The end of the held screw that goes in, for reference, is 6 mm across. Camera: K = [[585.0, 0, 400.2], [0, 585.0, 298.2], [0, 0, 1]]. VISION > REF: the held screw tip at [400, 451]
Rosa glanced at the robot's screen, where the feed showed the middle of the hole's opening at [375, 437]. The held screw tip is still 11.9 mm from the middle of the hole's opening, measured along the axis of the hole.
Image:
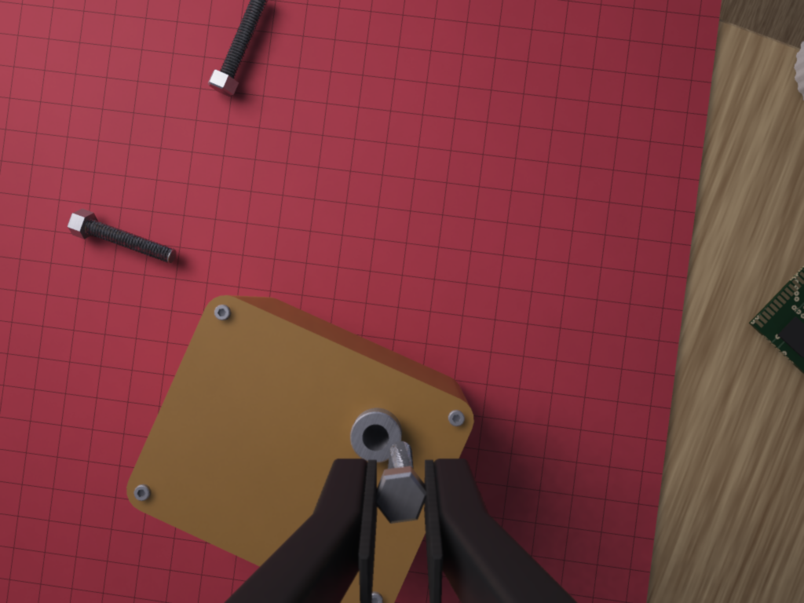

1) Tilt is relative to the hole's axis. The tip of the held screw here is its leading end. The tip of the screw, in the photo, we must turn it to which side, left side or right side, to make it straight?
right
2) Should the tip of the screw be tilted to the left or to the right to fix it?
The tip should be tilted to the right.
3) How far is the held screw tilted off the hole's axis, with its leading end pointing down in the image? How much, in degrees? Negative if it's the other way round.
+1.3
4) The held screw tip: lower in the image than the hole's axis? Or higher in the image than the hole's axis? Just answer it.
lower
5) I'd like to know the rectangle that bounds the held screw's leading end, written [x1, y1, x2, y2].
[389, 440, 411, 463]
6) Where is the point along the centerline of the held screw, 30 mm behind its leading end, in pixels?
[400, 484]
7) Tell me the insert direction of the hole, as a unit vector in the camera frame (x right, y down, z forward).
[0.03, 0.01, 1.00]
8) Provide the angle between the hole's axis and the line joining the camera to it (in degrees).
13.5°
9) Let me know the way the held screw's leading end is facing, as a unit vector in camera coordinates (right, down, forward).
[0.00, 0.03, 1.00]
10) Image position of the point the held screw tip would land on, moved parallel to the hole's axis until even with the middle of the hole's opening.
[401, 441]
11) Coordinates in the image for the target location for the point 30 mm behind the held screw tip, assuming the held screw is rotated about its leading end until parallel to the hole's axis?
[396, 487]
